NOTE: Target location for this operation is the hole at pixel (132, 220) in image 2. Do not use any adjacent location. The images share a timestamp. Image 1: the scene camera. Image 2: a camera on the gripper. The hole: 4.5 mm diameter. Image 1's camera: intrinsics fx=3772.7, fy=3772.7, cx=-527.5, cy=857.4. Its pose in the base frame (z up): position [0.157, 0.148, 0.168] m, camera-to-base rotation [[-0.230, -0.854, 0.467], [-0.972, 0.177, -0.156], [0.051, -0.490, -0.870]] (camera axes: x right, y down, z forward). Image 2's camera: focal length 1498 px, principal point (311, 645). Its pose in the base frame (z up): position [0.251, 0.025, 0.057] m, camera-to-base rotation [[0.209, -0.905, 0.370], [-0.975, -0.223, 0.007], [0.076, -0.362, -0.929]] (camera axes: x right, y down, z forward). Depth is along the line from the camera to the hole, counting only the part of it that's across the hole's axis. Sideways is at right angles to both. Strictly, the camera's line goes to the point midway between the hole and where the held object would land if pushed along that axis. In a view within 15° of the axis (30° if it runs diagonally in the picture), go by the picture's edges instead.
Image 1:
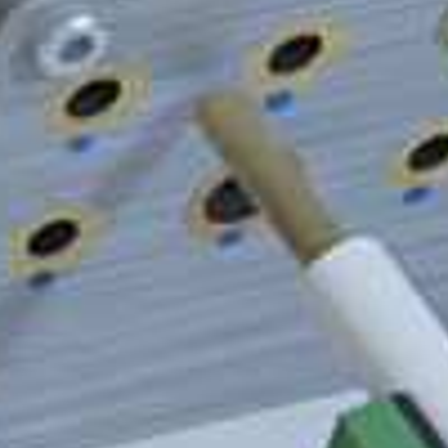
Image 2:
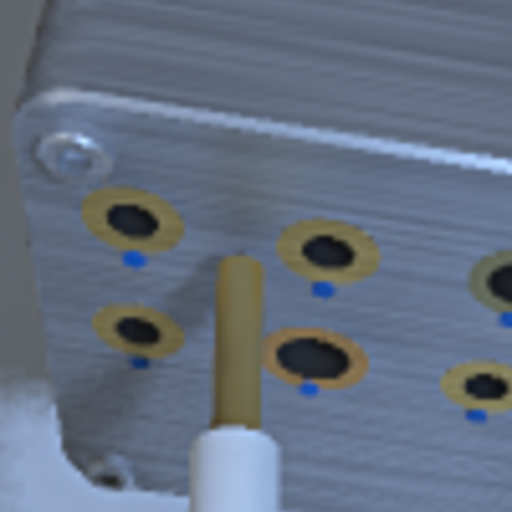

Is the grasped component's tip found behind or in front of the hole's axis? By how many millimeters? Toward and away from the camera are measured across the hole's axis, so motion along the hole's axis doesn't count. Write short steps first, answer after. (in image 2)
Image 2: tip at (240, 264), hole at (132, 220)
Image 1: tip at (212, 101), hole at (93, 97)
Let g be the gap along the axis, d the offset away from image 2's camera, and s the offset to the right in image 2
s ≈ 9.5 mm
In image 2 it looks 1.2 mm out along the axis: 0.81 g + 0.59 d - 0.03 s = 1.2
In image 1 it looks 7.7 mm across the axis (right is positive): -0.56 d + 0.83 s = 7.7
Solving: g = 1.6 mm, d = 0.3 mm
Answer: 0.3 mm behind

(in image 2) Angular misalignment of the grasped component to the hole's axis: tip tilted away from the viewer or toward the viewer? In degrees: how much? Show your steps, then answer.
Tip at (240, 264)
20 mm back along its center line: (234, 472)
If it were straight, that would be at (202, 473)
The difference has a component of 5.3 px toward the viewer
At about 5.92 px/mm, that's 5.3 / 5.92 = 0.9 mm
Its back end leans asin(0.9 / 20) = 3° that way, so its tip points away from the viewer
Answer: 3° away
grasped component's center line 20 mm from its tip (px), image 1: (352, 291)
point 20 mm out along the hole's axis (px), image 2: (86, 428)
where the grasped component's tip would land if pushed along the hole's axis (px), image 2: (243, 249)
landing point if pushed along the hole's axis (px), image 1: (204, 85)
